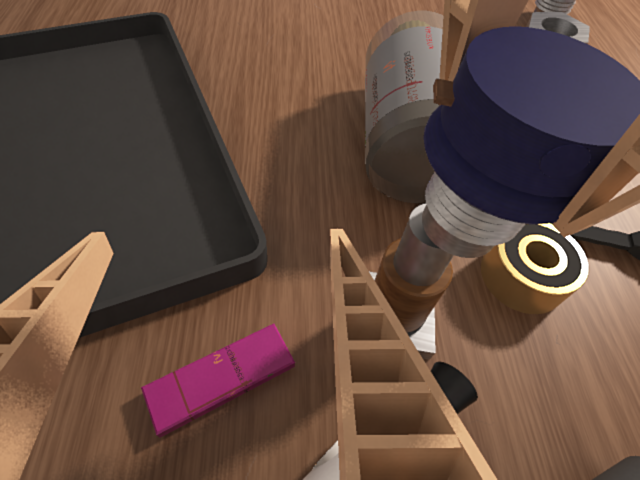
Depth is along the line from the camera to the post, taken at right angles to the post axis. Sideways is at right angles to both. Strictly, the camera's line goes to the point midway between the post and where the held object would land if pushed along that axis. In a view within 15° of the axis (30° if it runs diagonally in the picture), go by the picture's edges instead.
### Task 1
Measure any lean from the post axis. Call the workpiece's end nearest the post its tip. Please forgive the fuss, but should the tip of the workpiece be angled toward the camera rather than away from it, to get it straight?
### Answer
No
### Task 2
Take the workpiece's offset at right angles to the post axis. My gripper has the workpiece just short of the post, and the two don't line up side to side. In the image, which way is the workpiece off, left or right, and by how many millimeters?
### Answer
Right, 5 mm
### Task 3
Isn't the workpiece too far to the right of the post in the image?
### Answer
Yes
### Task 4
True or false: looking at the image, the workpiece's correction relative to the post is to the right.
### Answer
False
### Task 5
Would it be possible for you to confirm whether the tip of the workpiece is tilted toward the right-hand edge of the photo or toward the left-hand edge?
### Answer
It is tilted toward the left-hand edge.
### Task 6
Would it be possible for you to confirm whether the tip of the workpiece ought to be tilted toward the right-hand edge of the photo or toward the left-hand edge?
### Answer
It ought to be tilted toward the right-hand edge.
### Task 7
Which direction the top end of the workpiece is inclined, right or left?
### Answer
It is inclined to the right.
